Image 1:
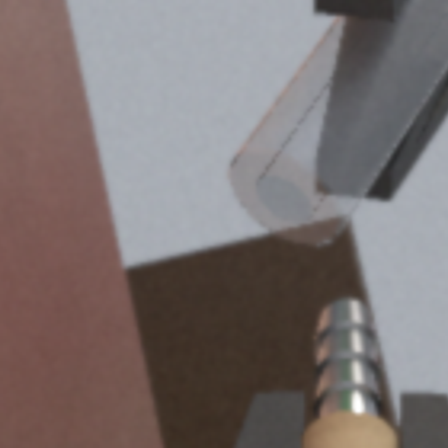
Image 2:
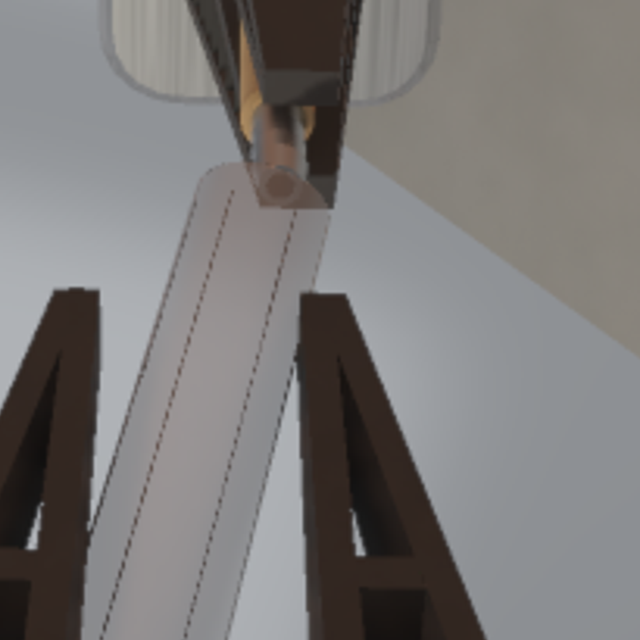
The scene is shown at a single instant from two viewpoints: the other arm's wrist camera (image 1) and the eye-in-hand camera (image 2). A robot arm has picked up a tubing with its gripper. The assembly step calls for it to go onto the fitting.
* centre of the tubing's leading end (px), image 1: [283, 199]
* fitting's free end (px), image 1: [346, 319]
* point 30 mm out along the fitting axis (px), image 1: [342, 104]
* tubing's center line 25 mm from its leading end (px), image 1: [415, 8]
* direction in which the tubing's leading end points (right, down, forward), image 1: [-0.45, 0.59, -0.67]
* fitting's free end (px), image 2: [280, 185]
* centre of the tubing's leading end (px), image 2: [263, 202]
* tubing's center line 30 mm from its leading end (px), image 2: [162, 569]
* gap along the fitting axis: 13.1 mm
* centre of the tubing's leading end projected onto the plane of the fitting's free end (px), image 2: [261, 131]
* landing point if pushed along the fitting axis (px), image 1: [281, 302]
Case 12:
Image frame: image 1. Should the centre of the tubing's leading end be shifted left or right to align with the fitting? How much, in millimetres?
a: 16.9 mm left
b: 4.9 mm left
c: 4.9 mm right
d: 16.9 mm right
c
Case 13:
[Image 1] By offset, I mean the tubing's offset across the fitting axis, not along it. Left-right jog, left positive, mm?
-4.9 mm
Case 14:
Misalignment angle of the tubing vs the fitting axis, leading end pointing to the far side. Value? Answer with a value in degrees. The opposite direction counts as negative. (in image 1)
15
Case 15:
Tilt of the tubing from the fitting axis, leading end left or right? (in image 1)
left
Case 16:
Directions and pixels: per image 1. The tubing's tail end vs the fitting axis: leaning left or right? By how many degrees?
right, 27°
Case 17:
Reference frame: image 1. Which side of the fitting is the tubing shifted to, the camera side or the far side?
The camera side, 1.6 mm.
